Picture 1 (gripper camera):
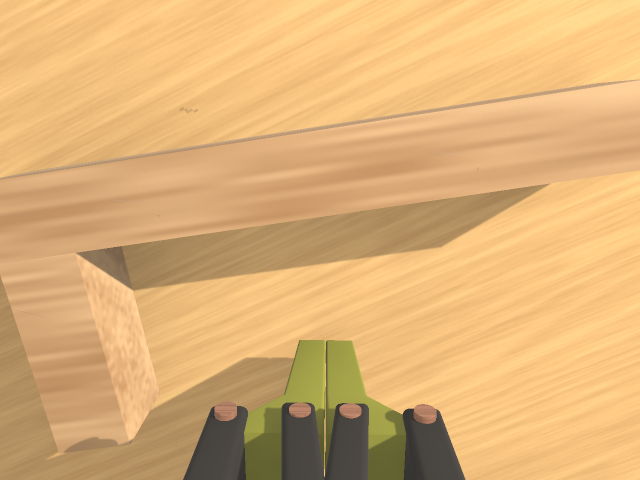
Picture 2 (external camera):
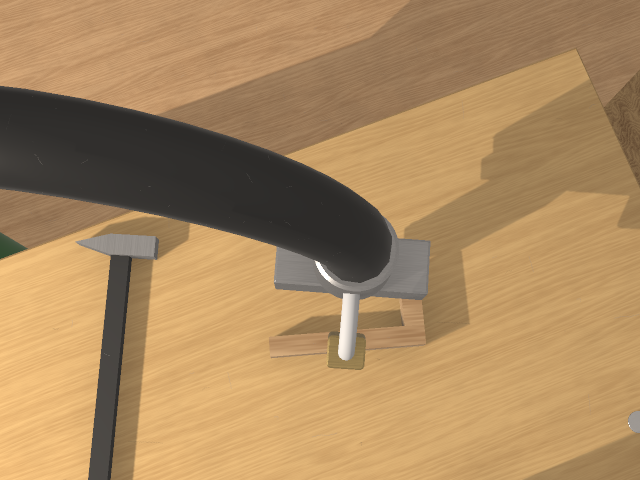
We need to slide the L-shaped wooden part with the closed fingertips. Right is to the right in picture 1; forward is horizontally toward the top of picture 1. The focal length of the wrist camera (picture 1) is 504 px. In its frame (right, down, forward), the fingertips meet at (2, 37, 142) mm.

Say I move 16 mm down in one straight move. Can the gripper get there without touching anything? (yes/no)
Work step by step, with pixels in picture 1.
Path of the gripper's tip: (325, 370) to (325, 345)
Height above the table: 10 mm to -6 mm
After 10 mm, a finger hits the table at (326, 325).
Answer: no

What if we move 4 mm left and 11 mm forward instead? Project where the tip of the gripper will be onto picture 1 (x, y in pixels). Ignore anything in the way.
(312, 333)

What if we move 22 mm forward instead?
(325, 296)
